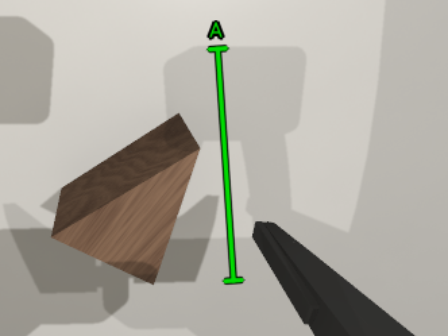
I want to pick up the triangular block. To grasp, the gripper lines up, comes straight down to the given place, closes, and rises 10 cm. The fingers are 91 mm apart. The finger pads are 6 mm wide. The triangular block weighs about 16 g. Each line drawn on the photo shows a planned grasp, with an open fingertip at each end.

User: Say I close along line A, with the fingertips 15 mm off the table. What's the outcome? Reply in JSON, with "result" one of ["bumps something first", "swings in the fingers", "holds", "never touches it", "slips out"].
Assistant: {"result": "never touches it"}
